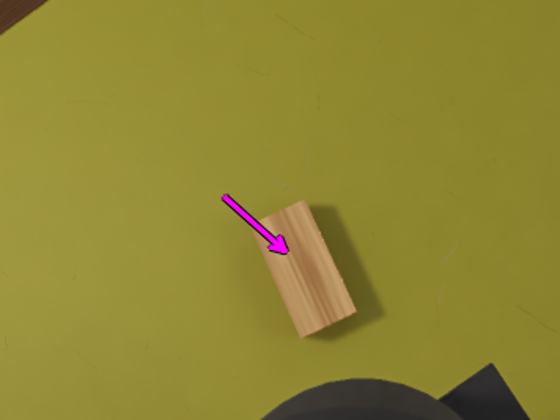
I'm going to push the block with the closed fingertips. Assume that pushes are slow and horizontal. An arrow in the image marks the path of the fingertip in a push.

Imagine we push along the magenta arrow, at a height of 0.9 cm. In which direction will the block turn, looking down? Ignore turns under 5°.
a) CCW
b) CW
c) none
c
